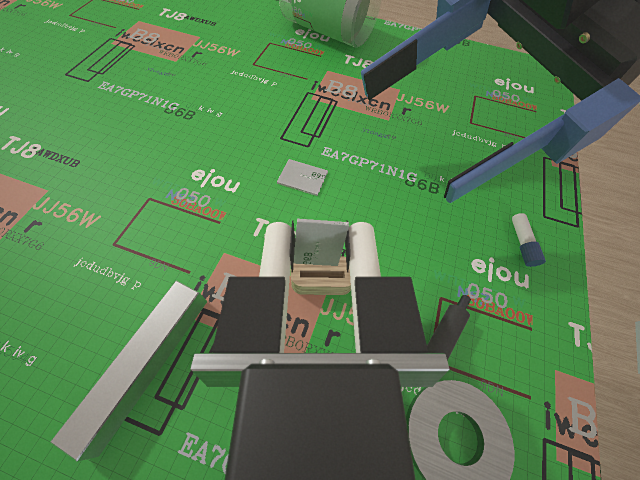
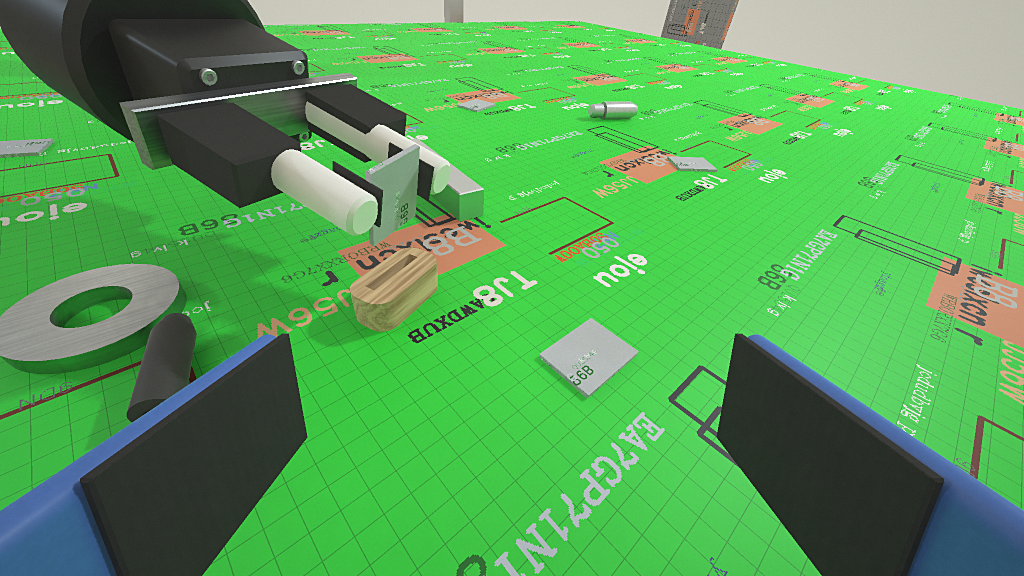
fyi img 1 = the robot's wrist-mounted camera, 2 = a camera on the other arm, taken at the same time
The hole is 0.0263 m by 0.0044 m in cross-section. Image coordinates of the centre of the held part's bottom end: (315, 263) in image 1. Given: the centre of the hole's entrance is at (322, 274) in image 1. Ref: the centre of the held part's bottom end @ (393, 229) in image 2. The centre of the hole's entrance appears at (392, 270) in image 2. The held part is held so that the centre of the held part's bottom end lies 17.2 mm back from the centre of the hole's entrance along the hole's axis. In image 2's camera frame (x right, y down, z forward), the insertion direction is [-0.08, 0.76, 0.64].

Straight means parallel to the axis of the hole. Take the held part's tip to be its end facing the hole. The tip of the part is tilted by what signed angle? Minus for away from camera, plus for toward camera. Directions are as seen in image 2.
-12.2°

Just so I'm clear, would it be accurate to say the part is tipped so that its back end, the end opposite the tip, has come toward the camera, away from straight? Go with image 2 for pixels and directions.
Yes

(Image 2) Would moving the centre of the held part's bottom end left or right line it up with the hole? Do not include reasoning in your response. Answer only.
left

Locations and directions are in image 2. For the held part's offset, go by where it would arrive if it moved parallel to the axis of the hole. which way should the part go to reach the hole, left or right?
left

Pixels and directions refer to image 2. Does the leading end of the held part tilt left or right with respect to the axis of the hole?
left
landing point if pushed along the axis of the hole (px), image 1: (314, 275)
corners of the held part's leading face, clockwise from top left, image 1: (293, 260), (337, 263), (337, 266), (293, 263)
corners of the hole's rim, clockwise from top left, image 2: (365, 286), (409, 253), (417, 257), (374, 290)
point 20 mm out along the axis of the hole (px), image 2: (386, 228)
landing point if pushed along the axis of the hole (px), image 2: (398, 264)
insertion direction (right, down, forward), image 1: [-0.05, 0.48, 0.88]

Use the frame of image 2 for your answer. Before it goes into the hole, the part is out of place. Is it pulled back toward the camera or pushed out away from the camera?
Pushed out

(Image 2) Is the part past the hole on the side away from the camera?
Yes
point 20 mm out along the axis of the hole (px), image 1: (324, 259)
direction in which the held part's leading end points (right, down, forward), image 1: [-0.12, 0.65, 0.75]
